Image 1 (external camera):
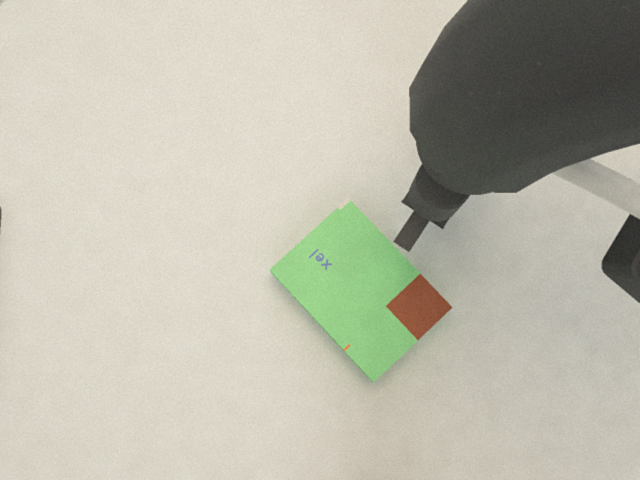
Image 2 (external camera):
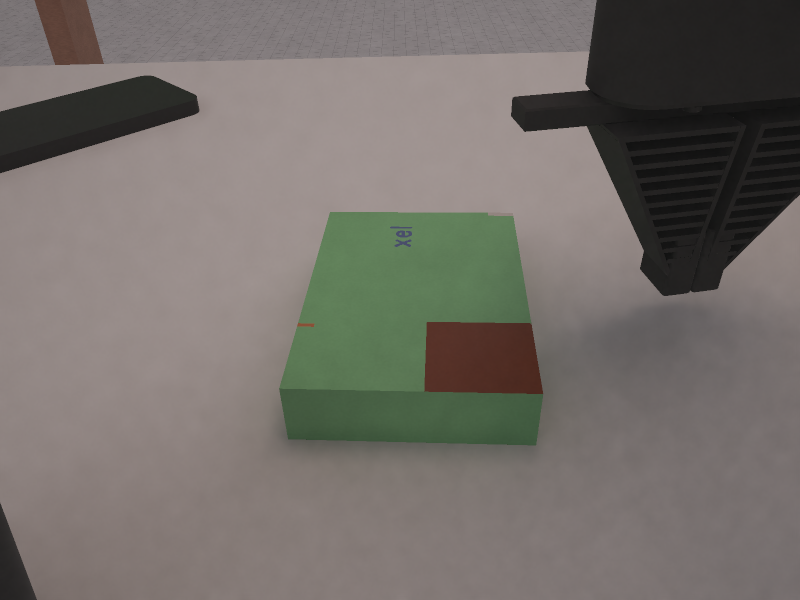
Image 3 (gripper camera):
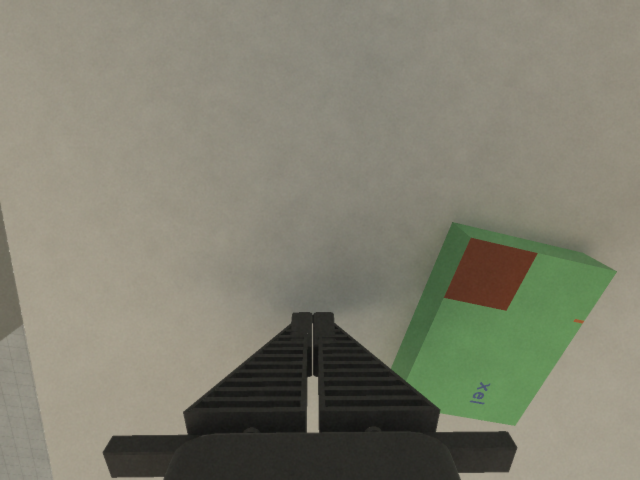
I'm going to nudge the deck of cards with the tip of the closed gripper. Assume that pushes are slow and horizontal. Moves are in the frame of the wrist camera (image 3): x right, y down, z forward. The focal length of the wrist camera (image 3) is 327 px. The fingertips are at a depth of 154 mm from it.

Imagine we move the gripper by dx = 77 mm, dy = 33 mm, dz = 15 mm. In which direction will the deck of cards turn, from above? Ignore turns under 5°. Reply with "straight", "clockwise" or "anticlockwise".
anticlockwise

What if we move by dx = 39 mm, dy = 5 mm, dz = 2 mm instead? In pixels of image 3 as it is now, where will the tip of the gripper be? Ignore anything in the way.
(395, 335)
